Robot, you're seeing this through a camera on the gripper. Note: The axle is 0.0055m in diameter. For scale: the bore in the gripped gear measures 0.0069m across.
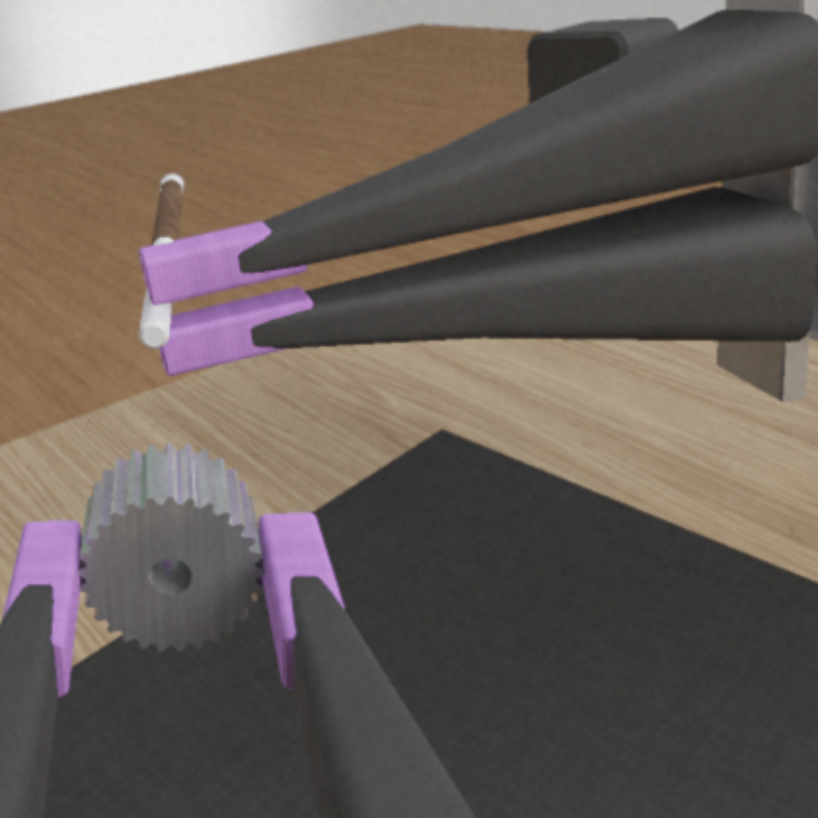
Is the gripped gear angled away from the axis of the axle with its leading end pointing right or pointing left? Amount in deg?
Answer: left, 2°
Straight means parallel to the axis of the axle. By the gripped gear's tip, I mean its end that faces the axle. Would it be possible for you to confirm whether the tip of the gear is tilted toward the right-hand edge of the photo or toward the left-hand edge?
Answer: It is tilted toward the left-hand edge.
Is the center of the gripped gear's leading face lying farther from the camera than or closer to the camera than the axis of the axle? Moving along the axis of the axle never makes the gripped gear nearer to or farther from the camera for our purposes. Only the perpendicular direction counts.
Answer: farther
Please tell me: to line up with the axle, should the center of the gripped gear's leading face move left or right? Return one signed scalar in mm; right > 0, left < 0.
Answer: -5.4
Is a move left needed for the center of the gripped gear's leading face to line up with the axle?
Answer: yes
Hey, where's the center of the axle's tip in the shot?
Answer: [154, 336]
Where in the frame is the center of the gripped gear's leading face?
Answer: [169, 517]
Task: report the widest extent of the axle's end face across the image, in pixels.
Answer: 22 px
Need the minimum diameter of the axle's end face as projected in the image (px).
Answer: 20 px
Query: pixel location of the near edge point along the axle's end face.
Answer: [154, 326]
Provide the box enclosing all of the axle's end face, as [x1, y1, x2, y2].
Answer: [143, 326, 164, 346]
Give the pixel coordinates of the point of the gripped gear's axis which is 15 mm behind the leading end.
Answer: [170, 571]
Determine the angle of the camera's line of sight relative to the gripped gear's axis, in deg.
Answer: 34°
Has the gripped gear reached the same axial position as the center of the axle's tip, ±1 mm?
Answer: no
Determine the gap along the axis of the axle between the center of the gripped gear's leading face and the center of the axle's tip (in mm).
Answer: 17.7 mm
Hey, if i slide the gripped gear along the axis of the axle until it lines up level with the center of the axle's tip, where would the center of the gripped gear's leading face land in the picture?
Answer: [172, 467]
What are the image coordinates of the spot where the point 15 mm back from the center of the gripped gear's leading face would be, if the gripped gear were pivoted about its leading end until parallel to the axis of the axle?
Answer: [167, 569]
